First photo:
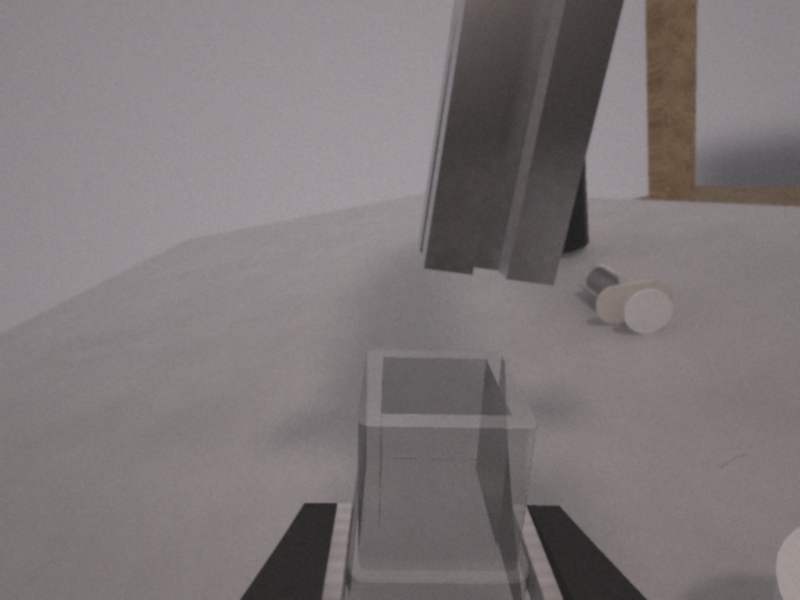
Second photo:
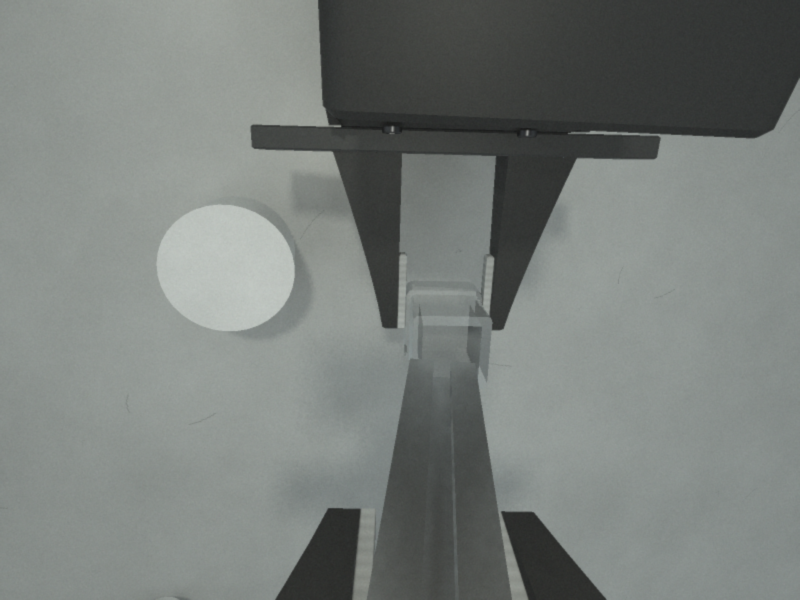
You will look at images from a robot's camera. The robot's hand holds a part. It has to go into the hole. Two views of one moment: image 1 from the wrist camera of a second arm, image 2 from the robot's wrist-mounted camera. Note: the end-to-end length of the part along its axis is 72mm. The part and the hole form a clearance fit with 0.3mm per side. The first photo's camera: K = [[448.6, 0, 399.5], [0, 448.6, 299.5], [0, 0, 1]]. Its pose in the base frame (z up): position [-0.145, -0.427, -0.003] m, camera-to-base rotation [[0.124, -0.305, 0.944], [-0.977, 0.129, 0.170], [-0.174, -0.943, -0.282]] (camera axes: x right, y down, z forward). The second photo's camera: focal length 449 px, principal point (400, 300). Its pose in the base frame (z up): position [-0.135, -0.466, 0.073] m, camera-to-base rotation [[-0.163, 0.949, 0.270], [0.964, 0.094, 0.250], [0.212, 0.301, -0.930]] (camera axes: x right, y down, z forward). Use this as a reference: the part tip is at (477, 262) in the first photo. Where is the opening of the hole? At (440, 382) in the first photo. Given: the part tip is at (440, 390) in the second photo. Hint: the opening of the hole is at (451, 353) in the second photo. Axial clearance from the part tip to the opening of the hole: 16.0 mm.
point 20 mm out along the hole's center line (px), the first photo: (448, 234)
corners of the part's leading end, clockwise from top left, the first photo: (417, 244), (519, 258), (553, 285), (423, 268)
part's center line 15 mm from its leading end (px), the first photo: (501, 140)
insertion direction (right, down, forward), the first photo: [-0.03, 0.95, 0.31]
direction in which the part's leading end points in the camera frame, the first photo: [-0.13, 0.95, 0.30]
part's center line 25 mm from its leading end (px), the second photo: (439, 455)
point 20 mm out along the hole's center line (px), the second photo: (461, 388)
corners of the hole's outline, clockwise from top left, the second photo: (423, 325), (482, 326), (477, 380), (420, 379)
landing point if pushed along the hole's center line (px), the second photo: (434, 361)
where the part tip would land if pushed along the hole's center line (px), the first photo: (468, 374)
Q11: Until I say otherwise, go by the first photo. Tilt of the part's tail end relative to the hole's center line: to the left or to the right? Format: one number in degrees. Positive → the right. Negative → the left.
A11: 6
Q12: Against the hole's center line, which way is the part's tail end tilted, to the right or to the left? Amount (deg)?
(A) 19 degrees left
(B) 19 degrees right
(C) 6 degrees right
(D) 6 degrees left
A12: C
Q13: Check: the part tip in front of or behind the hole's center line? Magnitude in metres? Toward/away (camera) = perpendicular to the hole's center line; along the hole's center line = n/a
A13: 0.0033 m behind
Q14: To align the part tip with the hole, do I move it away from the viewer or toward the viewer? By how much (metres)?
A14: 0.0033 m toward
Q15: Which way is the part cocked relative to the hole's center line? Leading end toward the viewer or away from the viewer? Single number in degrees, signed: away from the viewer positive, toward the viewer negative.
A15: -1
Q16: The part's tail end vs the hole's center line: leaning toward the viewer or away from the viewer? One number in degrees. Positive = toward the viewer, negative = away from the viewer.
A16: -1
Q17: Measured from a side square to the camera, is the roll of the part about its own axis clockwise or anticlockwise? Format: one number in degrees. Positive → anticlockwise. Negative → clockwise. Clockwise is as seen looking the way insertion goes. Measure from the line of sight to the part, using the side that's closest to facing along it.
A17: 12
